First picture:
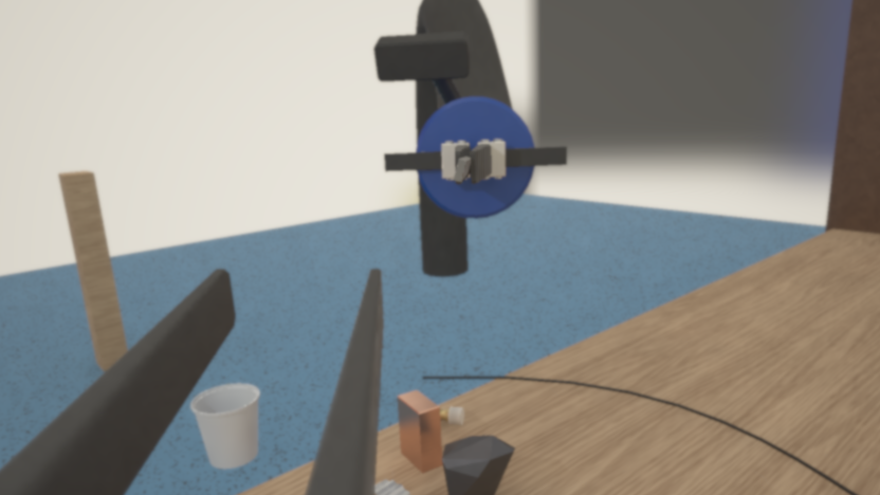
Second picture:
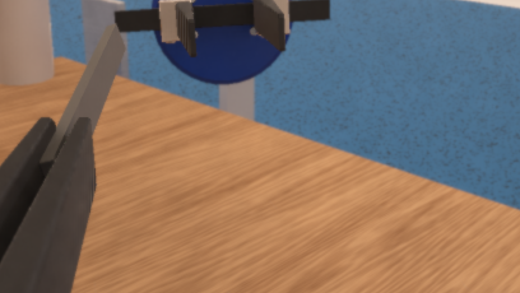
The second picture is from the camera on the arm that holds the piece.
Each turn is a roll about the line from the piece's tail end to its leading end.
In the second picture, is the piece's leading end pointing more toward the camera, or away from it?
Away
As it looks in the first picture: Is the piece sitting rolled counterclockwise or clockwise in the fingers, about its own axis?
Clockwise
